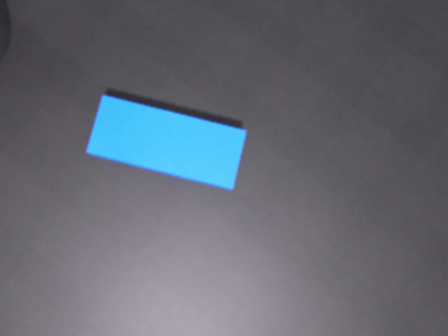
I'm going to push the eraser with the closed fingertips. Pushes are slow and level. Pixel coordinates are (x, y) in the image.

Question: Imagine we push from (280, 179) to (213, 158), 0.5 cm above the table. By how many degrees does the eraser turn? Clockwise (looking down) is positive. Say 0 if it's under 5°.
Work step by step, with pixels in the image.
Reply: In the image, it goes mostly left.
The center of mass is at (167, 143).
The push's line passes through the center of mass.
Pushing left, through the center of mass, slides it with almost no turn.
Answer: 0
